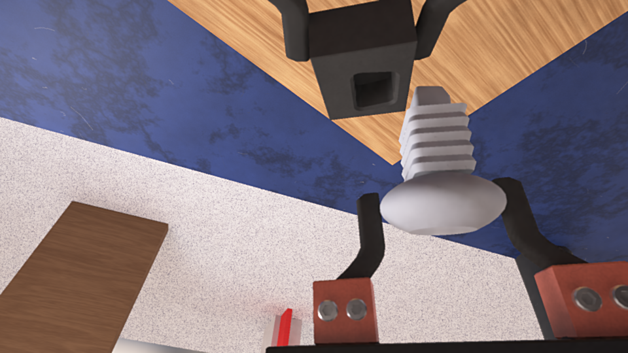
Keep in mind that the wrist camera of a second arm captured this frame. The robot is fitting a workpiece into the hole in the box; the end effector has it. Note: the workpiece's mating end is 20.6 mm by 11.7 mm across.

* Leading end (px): [425, 97]
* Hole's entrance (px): [375, 92]
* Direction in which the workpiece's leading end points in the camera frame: [0.00, -0.96, 0.29]
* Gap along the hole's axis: 0.3 mm
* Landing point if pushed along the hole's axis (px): [425, 97]

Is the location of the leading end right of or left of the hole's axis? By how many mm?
Right, 16.2 mm

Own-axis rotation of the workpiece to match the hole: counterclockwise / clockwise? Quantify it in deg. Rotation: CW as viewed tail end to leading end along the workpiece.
Counterclockwise, 2.3°

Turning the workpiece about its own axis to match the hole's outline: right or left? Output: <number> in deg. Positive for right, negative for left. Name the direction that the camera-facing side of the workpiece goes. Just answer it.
-2.3

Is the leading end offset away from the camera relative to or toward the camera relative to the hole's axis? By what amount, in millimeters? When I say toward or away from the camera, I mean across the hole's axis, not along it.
Away, 9.8 mm

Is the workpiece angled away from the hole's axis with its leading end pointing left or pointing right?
Right
